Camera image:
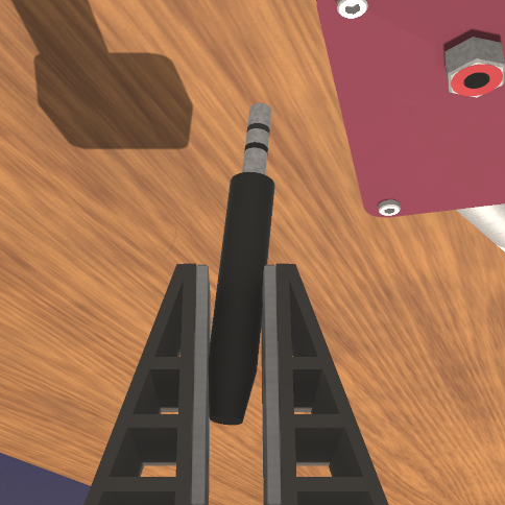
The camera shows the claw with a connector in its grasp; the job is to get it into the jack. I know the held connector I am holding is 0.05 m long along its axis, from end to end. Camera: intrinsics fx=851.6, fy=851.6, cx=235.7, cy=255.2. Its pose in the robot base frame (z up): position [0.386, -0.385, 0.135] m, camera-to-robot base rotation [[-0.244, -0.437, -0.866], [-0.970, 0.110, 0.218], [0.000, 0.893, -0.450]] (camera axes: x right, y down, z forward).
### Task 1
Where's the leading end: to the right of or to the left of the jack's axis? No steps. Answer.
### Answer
Left
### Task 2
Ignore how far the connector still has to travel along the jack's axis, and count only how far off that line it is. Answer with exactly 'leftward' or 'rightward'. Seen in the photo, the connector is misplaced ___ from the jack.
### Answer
leftward
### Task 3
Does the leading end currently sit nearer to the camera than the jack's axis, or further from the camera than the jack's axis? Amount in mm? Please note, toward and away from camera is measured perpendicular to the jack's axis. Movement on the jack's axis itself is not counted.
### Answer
Nearer, 11.5 mm
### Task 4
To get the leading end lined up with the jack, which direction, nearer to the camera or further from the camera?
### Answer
Further
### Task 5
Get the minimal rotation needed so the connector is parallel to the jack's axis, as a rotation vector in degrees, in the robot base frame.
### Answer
[6, -1, 0]
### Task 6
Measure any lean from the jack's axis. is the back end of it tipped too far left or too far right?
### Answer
left
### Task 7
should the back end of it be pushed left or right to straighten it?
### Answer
right
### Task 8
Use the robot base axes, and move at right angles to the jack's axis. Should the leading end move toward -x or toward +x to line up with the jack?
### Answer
-x
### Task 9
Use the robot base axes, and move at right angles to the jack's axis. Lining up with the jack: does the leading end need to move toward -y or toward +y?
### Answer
-y
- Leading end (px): (261, 107)
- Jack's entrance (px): (476, 80)
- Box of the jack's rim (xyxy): [463, 72, 489, 88]
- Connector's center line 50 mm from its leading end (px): (226, 420)
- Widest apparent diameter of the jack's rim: 27 px
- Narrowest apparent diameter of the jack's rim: 16 px
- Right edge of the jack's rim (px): (489, 78)
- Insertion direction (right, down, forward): [0.00, -0.89, 0.45]
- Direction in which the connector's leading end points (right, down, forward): [0.10, -0.89, 0.44]
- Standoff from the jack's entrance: 8.9 mm
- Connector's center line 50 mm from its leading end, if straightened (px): (266, 421)
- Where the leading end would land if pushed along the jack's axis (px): (260, 62)
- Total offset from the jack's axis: 36.2 mm
